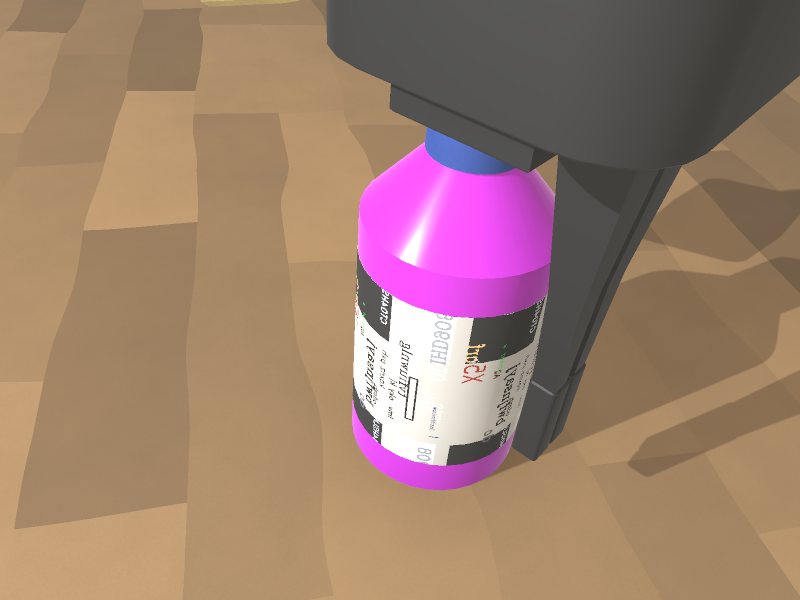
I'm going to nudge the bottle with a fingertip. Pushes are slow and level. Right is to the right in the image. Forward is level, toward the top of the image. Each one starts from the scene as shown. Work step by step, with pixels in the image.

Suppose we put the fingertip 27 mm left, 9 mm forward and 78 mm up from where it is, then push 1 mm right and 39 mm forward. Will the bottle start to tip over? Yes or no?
Center of mass: [449, 312]
Path: [483, 203] to [475, 128]
The push is 121 mm up, and the edge of the base is 32 mm past the center of mass.
Tipping takes table friction over about 0.3, and most tables have more.
Answer: Yes

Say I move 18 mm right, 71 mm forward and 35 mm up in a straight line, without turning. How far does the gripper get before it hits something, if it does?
Path of the gripper's tip: [537, 438] to [576, 218]
Height above the table: 43 mm to 78 mm
After 27 mm, a finger hits the bottle at [530, 360].
Answer: About 27 mm

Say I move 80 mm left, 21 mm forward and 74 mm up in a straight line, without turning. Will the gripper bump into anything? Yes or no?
Path of the gripper's tip: [537, 438] to [273, 178]
Height above the table: 43 mm to 118 mm
After 19 mm, a finger hits the bottle at [530, 270].
Answer: Yes

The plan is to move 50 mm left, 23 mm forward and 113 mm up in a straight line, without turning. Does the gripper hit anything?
Path of the gripper's tip: [537, 438] to [400, 27]
Height above the table: 43 mm to 157 mm
After 30 mm, a finger hits the bottle at [534, 269].
Answer: Yes
